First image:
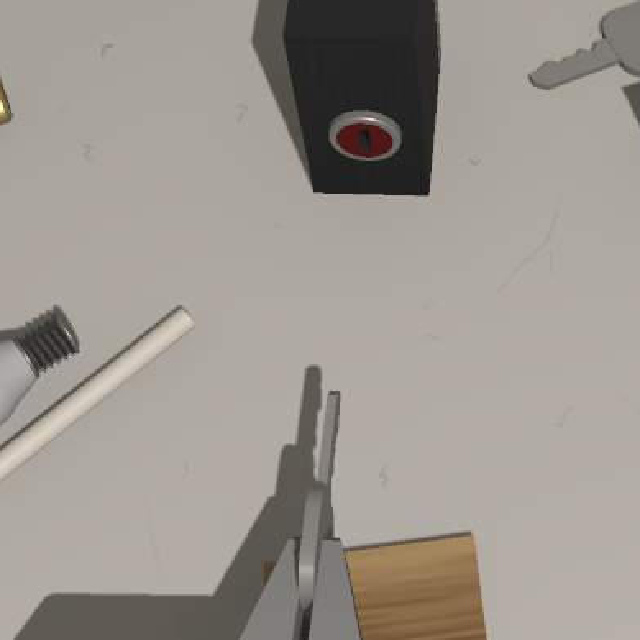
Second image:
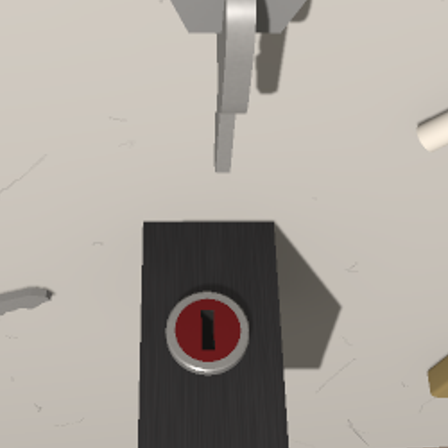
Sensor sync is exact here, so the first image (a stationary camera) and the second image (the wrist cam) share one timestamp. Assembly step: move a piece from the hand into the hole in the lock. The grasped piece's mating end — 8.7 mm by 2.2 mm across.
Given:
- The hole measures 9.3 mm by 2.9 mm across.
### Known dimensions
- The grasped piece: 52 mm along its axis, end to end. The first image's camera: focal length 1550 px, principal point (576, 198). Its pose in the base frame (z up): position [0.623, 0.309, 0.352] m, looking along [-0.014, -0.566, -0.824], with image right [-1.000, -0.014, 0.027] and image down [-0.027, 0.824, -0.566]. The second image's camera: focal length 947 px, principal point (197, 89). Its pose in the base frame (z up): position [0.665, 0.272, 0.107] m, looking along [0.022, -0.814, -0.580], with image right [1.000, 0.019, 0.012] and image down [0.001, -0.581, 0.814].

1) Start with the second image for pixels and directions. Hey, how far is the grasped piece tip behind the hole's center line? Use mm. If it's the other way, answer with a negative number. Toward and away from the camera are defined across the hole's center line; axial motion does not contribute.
0.0

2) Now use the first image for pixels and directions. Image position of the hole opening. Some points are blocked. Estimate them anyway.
(364, 140)

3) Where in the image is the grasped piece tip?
(335, 392)

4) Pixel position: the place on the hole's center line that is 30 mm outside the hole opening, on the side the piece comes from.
(353, 237)

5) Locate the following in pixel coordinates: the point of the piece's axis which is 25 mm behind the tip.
(323, 493)

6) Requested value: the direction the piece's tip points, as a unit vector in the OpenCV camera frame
[0.01, -0.82, 0.57]

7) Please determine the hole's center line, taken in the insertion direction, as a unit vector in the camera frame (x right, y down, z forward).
[0.01, -0.82, 0.57]

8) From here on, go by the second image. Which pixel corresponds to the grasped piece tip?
(221, 159)

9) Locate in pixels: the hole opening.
(207, 329)

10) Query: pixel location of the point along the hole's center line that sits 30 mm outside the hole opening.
(212, 272)

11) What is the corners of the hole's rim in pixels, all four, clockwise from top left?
(201, 309), (213, 309), (214, 350), (201, 350)

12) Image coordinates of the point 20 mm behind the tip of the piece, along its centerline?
(226, 86)

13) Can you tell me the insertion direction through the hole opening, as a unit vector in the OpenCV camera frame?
[-0.02, 0.58, 0.81]

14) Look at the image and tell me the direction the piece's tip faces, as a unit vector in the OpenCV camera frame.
[-0.02, 0.58, 0.82]

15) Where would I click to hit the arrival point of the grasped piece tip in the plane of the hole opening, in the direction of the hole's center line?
(208, 329)

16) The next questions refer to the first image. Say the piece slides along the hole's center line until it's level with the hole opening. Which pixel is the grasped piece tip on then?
(364, 140)
